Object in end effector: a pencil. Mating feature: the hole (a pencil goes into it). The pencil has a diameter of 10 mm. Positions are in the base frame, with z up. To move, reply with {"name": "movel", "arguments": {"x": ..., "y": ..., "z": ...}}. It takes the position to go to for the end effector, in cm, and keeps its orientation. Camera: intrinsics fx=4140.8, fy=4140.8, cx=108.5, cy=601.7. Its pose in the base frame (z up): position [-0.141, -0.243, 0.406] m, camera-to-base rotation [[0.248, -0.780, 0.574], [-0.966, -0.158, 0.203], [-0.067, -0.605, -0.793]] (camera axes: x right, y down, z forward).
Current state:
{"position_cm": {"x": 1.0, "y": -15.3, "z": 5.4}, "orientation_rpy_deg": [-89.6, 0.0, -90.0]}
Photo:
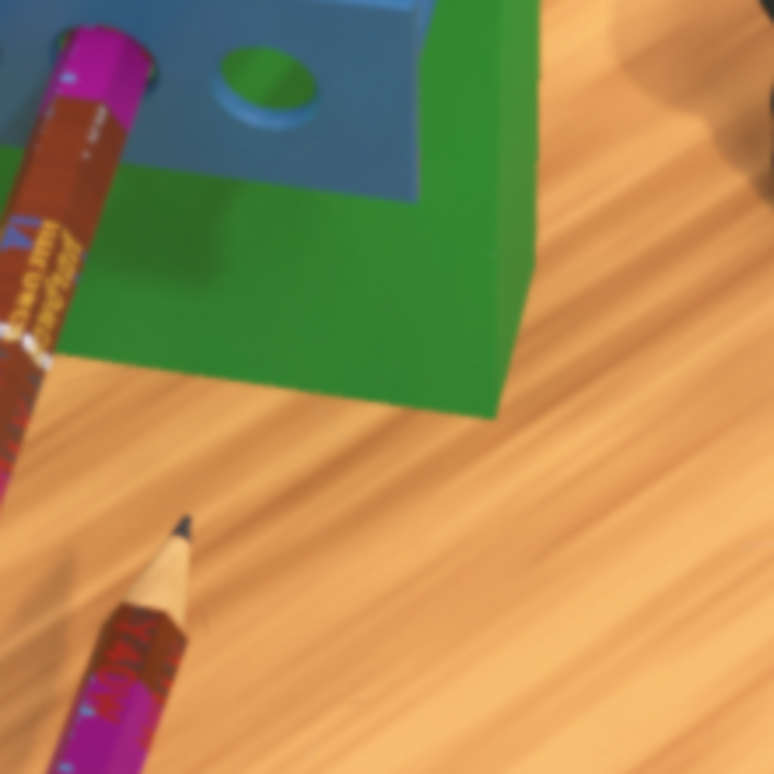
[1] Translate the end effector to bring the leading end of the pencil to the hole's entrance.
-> {"name": "movel", "arguments": {"x": 2.7, "y": -16.0, "z": 10.8}}

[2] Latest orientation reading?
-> [-89.6, 0.0, -90.0]
